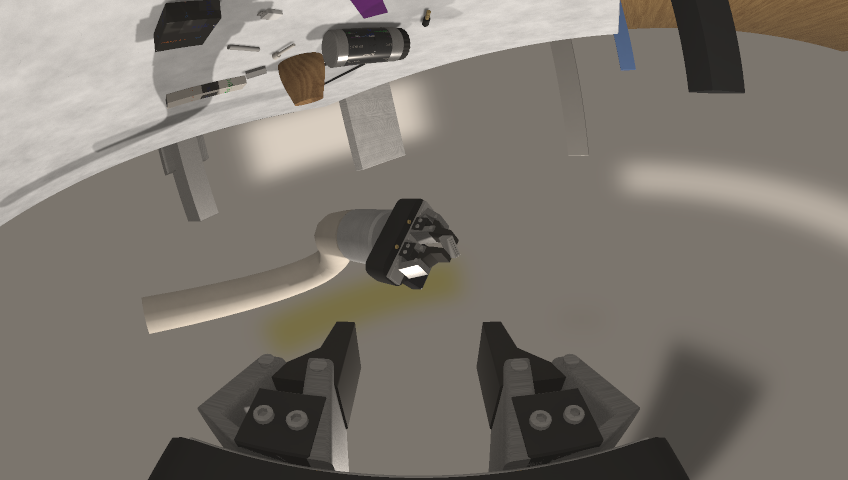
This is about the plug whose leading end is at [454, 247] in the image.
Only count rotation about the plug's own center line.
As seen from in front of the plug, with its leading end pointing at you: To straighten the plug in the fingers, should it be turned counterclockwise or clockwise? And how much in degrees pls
counterclockwise, 28.8°
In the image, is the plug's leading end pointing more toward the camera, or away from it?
toward
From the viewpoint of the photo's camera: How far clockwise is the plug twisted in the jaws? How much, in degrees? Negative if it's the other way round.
28.8
